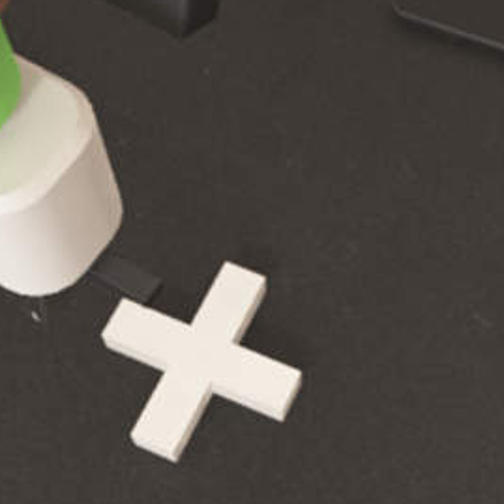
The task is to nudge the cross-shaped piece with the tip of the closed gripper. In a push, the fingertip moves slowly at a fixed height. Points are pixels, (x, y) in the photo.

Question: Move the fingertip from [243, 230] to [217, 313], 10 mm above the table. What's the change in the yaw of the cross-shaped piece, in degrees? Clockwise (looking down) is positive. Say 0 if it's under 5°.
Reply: 0
